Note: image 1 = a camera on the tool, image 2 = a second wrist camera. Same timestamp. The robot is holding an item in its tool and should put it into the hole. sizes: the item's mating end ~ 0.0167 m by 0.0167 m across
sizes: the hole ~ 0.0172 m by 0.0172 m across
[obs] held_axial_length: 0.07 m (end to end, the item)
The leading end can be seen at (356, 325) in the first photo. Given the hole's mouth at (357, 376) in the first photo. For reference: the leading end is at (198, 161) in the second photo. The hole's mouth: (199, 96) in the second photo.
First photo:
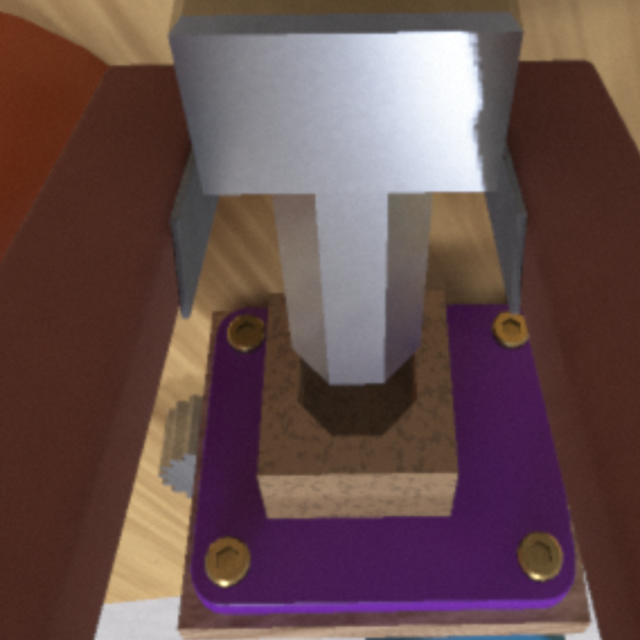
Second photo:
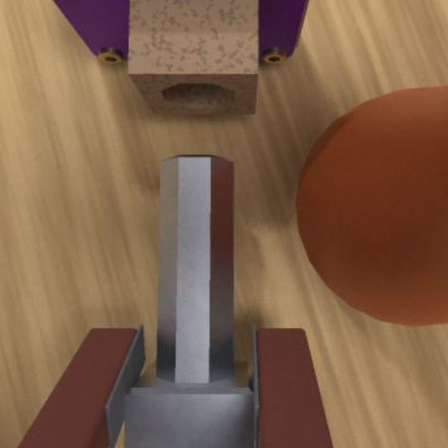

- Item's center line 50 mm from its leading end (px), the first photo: (350, 77)
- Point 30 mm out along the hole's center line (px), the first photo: (354, 271)
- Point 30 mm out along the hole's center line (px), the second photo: (198, 221)
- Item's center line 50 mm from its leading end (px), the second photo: (196, 380)
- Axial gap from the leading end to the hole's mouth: 16 mm
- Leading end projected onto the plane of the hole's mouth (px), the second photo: (199, 96)
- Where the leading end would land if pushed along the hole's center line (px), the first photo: (357, 376)
